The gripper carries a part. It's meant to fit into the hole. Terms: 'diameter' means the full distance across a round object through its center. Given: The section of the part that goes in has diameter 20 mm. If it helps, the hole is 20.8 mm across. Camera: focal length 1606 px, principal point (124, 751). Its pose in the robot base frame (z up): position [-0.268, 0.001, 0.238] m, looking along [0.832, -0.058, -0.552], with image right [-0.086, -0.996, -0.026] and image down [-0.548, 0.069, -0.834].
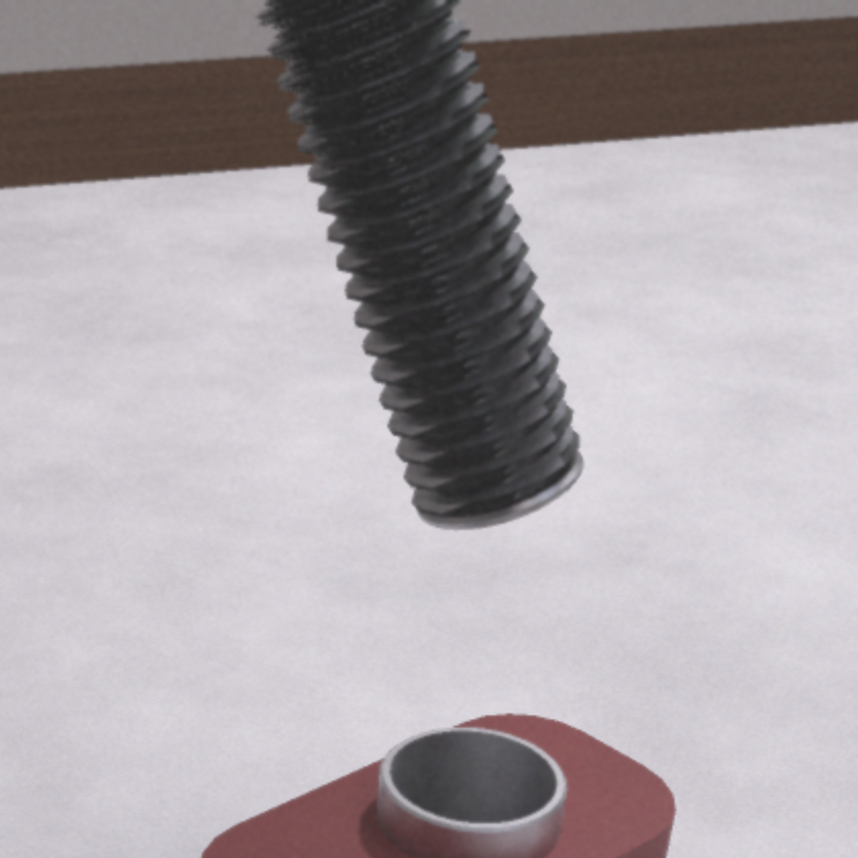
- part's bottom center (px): (500, 490)
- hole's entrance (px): (472, 775)
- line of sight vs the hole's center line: 56 deg
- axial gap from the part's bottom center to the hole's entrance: 38.2 mm
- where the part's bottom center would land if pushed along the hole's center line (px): (469, 767)
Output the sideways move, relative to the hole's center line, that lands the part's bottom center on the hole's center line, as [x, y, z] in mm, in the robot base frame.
[-1.8, 0.0, 0.0]
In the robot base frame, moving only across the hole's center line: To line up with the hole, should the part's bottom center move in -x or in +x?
-x
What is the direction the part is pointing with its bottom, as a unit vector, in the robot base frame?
[-0.10, -0.34, -0.94]
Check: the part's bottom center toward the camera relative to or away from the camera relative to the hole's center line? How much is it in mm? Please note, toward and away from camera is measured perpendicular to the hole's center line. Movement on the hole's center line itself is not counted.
1.7 mm away
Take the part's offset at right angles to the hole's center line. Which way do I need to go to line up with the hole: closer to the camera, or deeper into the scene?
Closer to the camera.
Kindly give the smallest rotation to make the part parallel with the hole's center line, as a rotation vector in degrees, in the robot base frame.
[20, -6, 0]
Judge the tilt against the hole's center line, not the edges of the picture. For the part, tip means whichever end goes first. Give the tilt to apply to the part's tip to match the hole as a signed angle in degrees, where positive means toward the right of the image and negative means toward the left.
-21°
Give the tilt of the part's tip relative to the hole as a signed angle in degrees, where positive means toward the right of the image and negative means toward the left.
+21°
